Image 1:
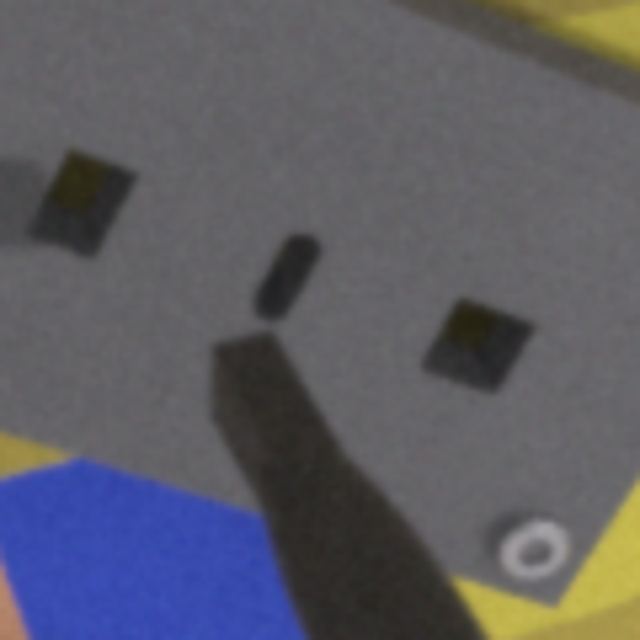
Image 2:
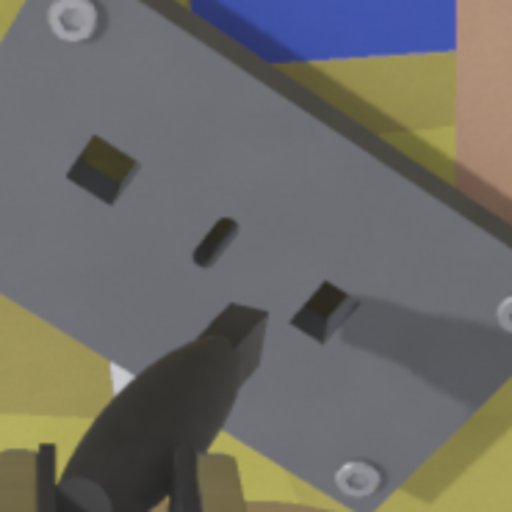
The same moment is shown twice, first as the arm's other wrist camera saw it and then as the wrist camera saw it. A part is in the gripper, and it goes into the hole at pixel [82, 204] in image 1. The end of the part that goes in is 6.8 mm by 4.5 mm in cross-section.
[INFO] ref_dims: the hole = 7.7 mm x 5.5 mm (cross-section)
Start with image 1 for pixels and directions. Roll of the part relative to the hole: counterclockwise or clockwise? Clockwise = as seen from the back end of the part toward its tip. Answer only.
counterclockwise
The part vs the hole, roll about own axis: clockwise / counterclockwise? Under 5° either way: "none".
counterclockwise
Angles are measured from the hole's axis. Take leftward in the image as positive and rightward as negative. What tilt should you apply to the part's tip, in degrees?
-12°
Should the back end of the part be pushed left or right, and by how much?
Left, 12°
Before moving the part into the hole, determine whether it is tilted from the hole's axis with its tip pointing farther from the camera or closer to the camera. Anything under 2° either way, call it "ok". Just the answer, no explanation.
closer
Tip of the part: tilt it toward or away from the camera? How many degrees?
Away, 11°
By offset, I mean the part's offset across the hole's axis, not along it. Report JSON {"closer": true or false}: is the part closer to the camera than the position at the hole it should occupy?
{"closer": false}
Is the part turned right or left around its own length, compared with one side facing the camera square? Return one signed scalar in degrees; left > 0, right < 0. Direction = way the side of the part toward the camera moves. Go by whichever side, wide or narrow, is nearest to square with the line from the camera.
-22
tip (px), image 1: (239, 371)
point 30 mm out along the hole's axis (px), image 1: (129, 443)
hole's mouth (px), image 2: (324, 312)
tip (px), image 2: (246, 333)
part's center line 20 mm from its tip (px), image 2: (189, 394)
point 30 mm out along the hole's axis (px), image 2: (309, 450)
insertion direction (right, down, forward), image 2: [0.20, -0.59, 0.78]
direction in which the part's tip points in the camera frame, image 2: [0.41, -0.41, 0.81]
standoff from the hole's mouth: 16 mm
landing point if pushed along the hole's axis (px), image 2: (258, 268)
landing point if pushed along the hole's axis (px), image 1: (209, 253)
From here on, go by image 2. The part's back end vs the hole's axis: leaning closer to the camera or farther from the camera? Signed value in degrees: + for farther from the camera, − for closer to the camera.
-10
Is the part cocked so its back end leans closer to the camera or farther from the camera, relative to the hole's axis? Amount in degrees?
10° closer
